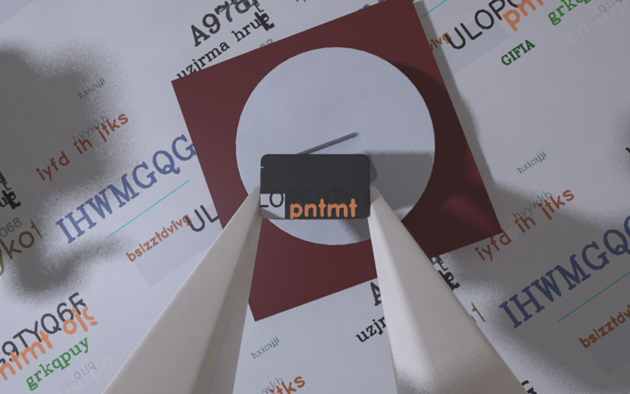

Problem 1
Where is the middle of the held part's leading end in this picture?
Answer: (315, 193)
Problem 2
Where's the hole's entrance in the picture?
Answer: (329, 169)
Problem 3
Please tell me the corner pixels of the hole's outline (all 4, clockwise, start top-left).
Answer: (280, 159), (360, 129), (379, 179), (298, 209)
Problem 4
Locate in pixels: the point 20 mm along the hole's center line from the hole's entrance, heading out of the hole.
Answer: (331, 162)
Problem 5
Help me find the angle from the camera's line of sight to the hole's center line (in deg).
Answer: 8°
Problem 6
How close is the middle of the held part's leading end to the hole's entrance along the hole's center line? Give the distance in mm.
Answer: Can't tell exactly when looking along the axis: roughly 4 to 16 mm. A look from the side would help.
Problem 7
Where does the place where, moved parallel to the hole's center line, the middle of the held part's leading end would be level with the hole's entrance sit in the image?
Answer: (315, 194)
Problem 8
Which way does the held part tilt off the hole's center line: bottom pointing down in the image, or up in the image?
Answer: down
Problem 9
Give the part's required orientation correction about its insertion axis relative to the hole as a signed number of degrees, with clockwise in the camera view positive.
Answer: -20°
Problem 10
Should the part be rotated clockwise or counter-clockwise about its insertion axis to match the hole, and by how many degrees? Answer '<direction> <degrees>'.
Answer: counter-clockwise 20
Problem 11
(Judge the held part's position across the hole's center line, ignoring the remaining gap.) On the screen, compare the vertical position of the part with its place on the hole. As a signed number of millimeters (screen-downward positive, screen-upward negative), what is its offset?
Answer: +11 mm
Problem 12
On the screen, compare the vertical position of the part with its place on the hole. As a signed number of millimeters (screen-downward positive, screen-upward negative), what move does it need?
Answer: -11 mm
